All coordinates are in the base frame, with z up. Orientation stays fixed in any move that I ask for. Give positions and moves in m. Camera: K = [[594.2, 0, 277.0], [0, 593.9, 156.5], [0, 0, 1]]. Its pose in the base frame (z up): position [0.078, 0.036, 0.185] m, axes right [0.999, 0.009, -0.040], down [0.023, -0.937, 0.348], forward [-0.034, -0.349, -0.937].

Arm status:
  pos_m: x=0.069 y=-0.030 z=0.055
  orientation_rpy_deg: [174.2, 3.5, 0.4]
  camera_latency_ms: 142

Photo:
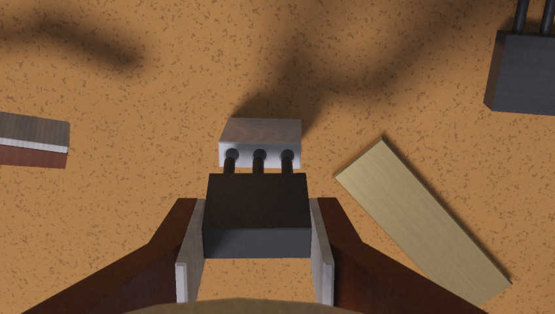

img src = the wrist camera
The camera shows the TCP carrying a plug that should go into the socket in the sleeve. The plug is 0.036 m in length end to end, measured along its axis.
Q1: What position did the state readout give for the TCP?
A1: x=0.069 y=-0.030 z=0.055
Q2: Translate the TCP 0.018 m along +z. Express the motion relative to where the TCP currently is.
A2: x=0.000 y=0.000 z=0.018
